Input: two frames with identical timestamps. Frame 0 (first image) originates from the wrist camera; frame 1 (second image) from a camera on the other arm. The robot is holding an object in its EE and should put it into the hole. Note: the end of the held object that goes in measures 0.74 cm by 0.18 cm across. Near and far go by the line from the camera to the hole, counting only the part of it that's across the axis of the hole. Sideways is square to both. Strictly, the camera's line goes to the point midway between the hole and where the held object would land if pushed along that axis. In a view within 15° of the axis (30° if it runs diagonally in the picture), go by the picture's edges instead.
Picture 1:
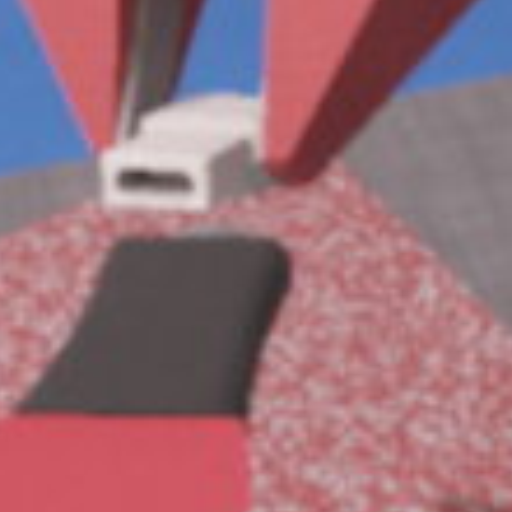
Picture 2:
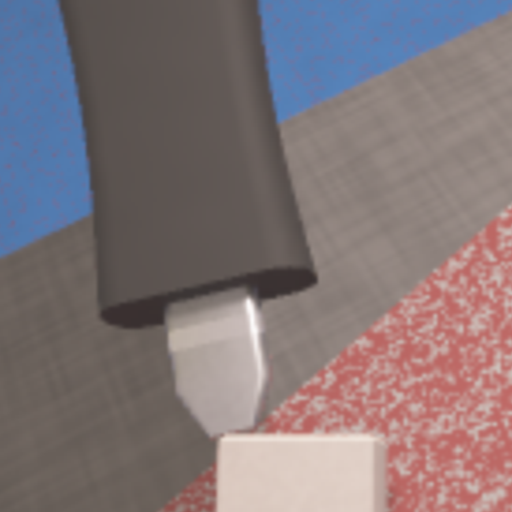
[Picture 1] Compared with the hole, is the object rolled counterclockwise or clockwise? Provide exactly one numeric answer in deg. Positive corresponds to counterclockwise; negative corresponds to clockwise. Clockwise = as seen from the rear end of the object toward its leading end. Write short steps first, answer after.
Across its leading end, its midline runs from [198, 226] to [236, 227]
Matched to the hole, that would run from [198, 227] to [236, 226]
So it's rolled about 1° clockwise
Final answer: -1
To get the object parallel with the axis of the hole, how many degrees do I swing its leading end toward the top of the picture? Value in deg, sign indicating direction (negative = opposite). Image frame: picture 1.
-11
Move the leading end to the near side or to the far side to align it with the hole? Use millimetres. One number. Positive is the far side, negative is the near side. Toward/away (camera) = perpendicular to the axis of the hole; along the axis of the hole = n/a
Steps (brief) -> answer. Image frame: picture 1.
Picture 1: leading end at [217, 227], hole at [154, 183]
Picture 2: leading end at [233, 432], hole at [305, 437]
Let g be the gap along the axis, d the offset away from picture 1's camera, and s the offset downward in picture 1
s ≈ 6.6 mm
In picture 1 it looks -3.1 mm out along the axis: 0.48 g + 0.88 d - 0.05 s = -3.1
In picture 2 it looks 0.3 mm out along the axis: 1.0 g - 0.02 d - 0.05 s = 0.3
Solving: g = 0.6 mm, d = -3.5 mm
Final answer: 3.5
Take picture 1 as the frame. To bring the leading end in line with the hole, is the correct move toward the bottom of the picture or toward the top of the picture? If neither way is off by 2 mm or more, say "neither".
Up
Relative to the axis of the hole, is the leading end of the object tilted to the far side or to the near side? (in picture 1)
Far side
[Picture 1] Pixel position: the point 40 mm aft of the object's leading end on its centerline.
[129, 436]
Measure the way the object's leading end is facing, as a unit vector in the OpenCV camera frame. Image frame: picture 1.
[0.01, -0.42, 0.91]
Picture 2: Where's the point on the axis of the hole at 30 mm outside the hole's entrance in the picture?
[315, 33]
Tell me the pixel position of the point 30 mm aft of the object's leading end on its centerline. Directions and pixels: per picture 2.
[173, 73]
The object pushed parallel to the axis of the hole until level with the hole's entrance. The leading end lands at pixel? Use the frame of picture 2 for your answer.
[233, 440]
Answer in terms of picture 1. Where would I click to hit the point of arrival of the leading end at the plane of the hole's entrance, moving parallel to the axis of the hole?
[219, 225]
